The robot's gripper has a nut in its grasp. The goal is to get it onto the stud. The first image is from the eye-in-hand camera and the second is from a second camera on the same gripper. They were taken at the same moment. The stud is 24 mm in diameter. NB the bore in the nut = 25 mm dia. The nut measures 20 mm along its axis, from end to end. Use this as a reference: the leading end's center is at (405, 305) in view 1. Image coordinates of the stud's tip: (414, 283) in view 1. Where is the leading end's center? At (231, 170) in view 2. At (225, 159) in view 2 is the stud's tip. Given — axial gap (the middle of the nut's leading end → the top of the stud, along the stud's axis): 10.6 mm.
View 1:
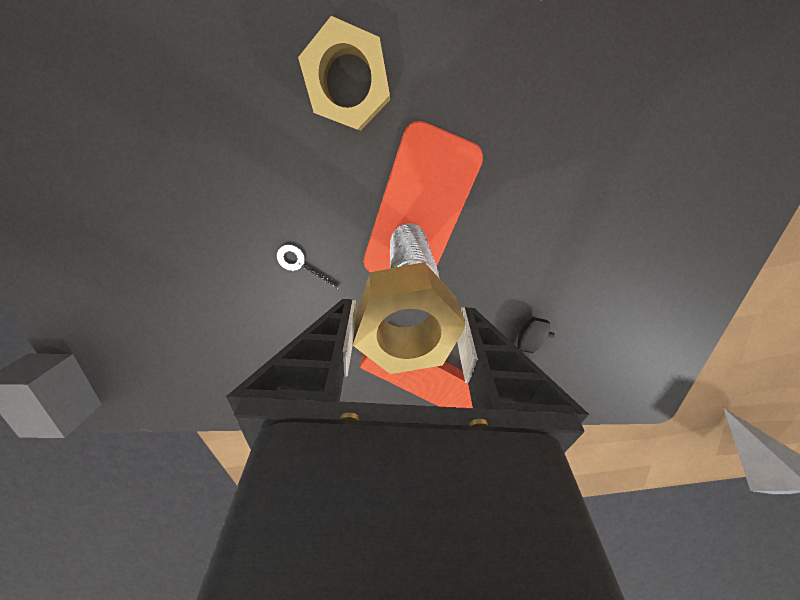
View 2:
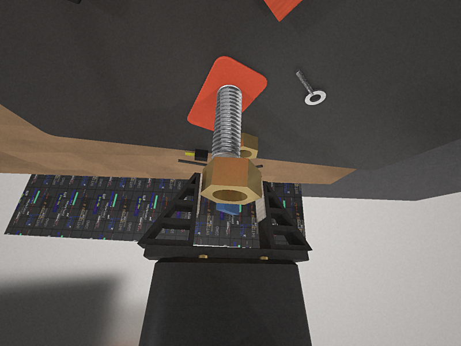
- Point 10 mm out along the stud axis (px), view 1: (416, 293)
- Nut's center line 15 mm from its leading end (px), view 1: (407, 326)
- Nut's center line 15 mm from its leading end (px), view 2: (230, 188)
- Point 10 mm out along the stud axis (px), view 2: (224, 171)
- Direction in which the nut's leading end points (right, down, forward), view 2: [0.07, -0.90, 0.44]
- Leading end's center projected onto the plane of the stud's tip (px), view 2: (232, 157)
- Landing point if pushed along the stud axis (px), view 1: (404, 294)
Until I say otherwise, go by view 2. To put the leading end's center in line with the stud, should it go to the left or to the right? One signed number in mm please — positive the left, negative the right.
5.4
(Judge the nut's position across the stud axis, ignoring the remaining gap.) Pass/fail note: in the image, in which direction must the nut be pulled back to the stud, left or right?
Left
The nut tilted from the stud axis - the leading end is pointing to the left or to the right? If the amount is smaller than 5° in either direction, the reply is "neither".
neither
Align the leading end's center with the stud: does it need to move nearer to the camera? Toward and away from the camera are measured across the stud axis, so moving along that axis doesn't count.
No
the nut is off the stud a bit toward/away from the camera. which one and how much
toward, 4.9 mm
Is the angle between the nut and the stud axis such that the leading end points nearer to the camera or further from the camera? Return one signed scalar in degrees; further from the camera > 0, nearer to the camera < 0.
6
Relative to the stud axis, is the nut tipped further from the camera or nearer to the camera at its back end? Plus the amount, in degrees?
6° nearer
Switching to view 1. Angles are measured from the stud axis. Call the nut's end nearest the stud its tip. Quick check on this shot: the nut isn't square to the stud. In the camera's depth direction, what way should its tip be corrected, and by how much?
Away from the camera, 6°
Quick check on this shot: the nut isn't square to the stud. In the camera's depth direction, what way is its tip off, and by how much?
Toward the camera, 6°
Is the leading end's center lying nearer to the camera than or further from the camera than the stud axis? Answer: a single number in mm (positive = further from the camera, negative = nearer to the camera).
4.9
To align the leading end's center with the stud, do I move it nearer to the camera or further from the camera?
Nearer
